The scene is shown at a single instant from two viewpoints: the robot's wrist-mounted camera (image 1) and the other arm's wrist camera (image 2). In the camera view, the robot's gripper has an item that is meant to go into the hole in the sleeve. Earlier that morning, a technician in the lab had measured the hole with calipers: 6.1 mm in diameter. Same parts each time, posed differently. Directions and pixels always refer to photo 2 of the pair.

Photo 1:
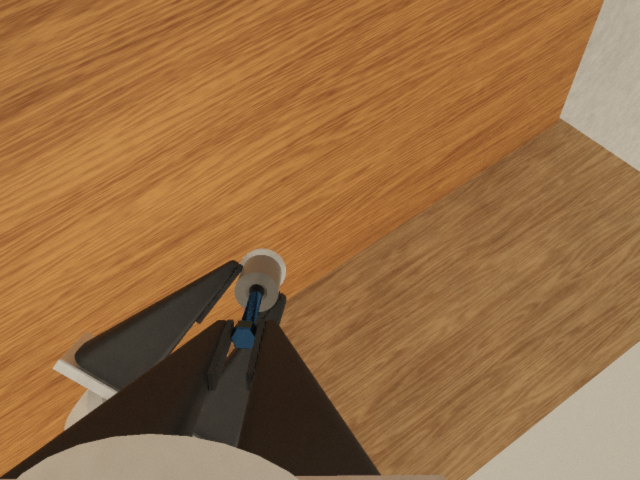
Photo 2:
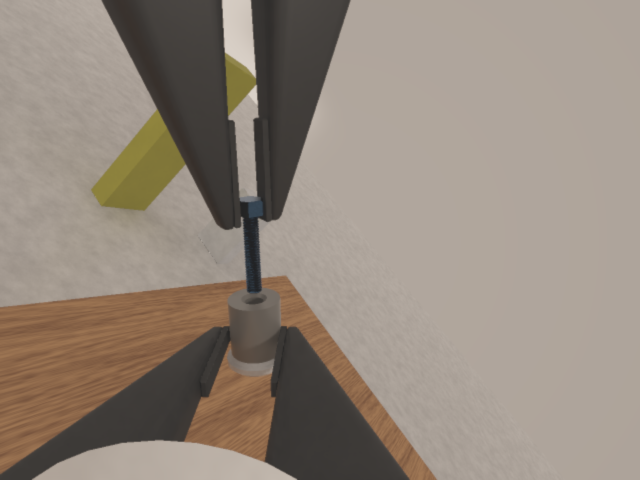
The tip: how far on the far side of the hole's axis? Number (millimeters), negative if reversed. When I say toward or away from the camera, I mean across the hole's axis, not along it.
-0.2

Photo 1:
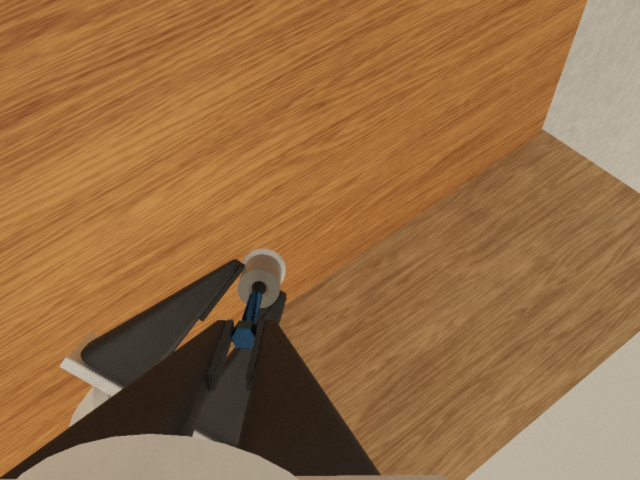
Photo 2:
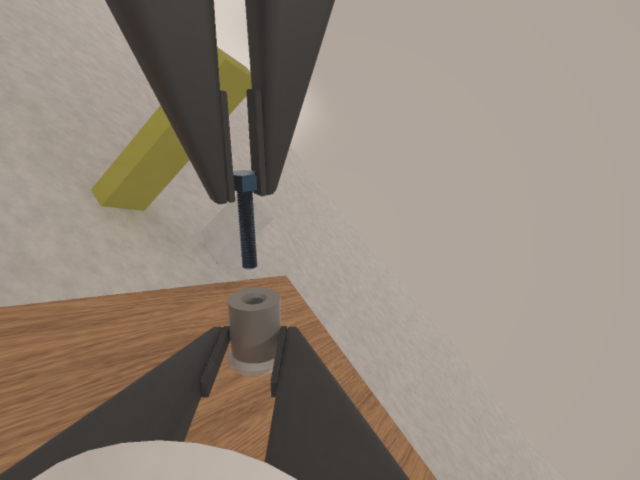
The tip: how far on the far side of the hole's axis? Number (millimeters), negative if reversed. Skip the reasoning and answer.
+1.3

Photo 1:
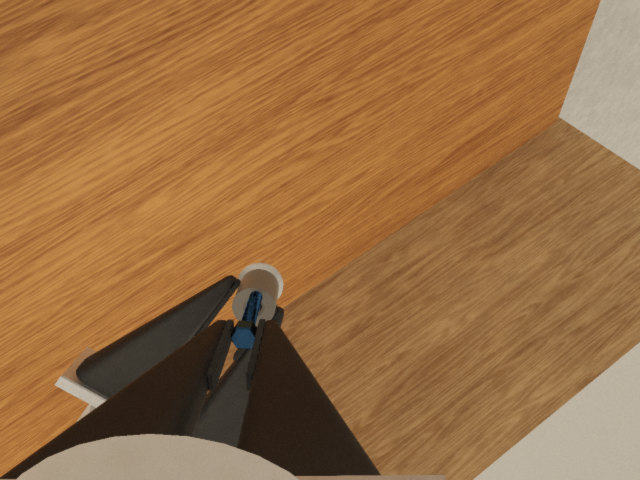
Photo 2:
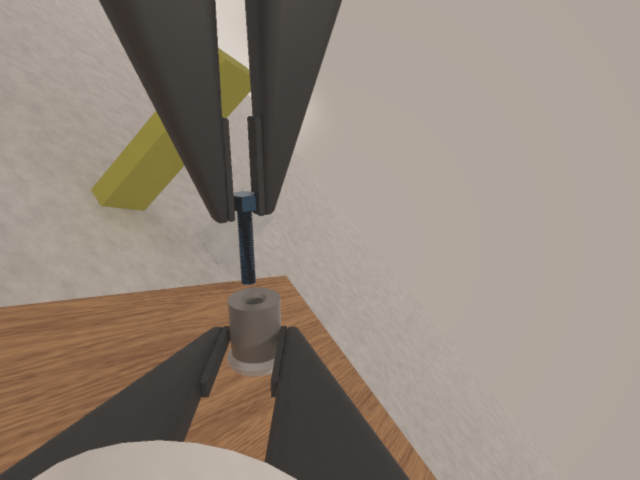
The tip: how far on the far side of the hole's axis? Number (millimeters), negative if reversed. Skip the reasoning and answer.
+6.2

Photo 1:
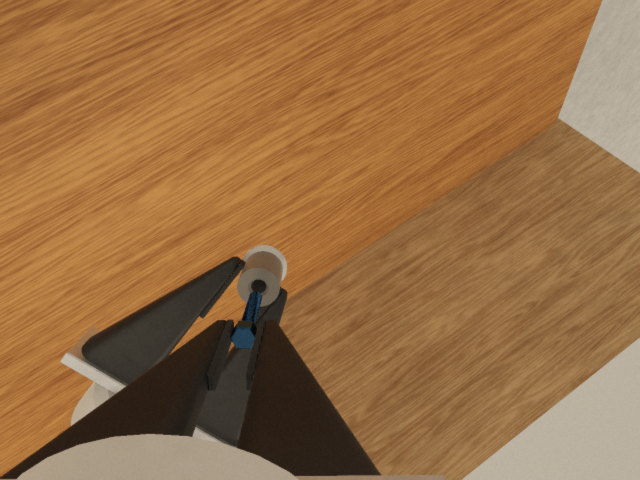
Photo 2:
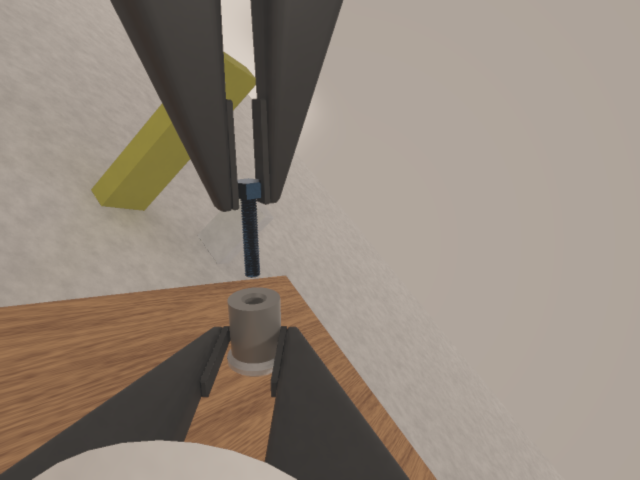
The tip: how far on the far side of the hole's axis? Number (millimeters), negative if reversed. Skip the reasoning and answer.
0.0
